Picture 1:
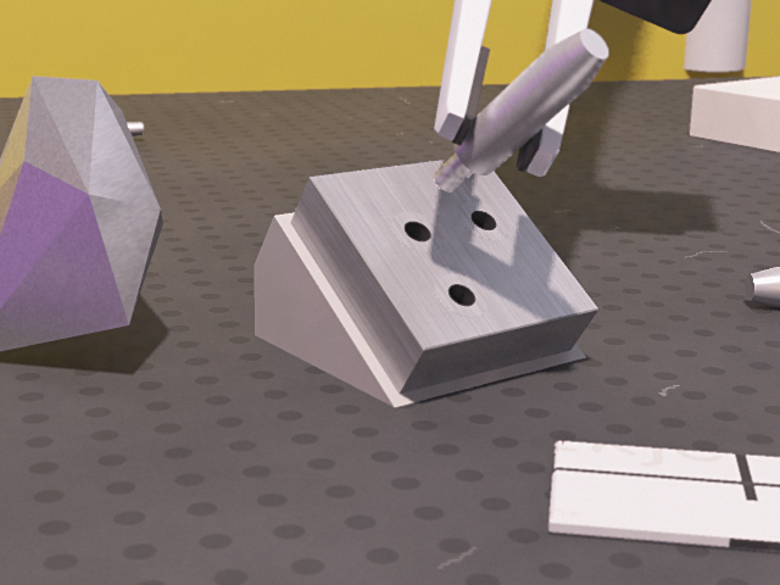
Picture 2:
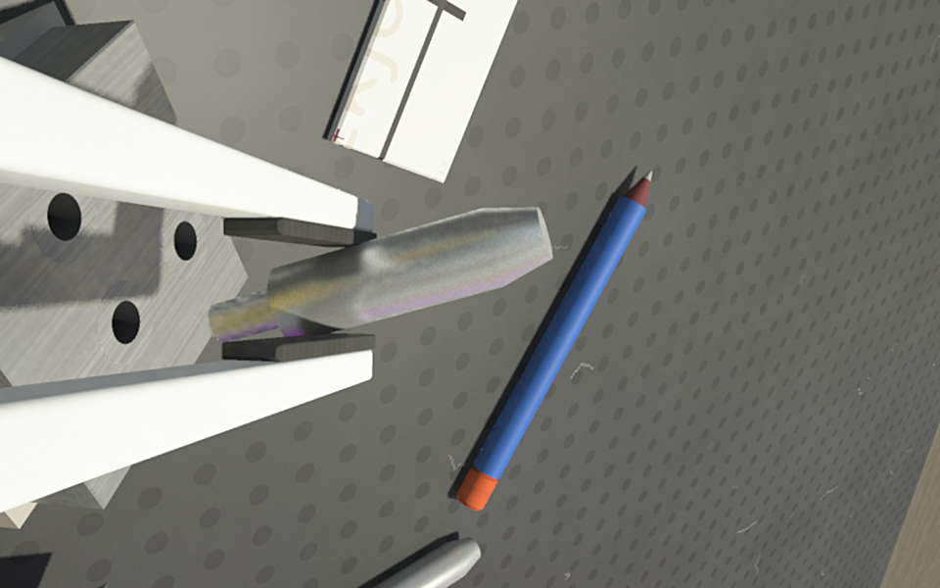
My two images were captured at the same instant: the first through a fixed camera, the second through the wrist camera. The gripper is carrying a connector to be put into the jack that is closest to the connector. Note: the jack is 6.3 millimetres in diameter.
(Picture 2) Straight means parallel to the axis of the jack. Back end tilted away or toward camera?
away

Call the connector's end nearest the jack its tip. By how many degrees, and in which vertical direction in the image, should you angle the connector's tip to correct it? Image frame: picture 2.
16° up
